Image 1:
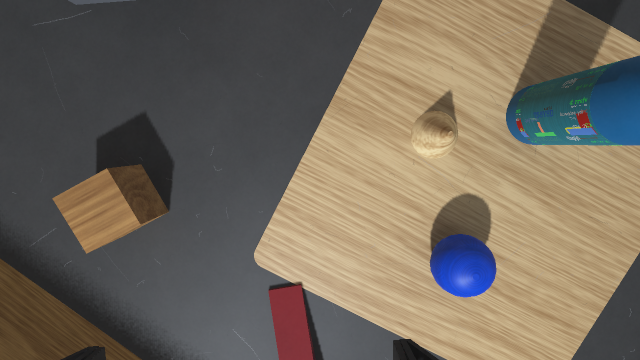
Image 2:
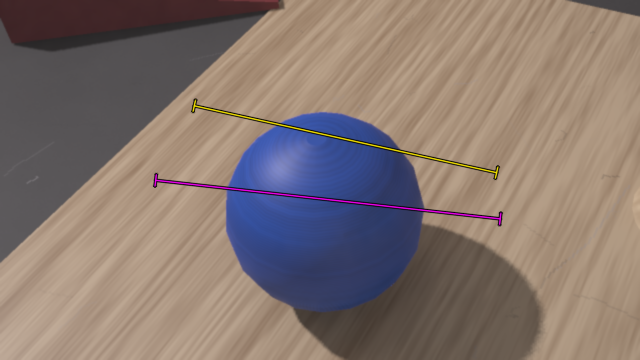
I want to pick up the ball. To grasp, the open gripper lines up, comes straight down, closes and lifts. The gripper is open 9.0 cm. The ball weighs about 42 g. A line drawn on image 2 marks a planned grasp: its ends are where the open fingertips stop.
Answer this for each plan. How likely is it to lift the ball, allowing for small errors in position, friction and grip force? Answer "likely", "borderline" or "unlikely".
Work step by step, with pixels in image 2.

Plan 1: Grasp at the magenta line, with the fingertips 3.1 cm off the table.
Open fingertips: [155, 180] and [500, 218]
Way in: clear.
The fingers overlap it by 2.0 cm from their tips.
Width at the pads: 4.8 cm
Once gripped, the pads press on it about 10° from head-on.
Weight: about 42 g
Center of mass: [324, 211], 0.0 cm horizontally from the middle of where it's gripped
The pads can hold that.
Answer: likely
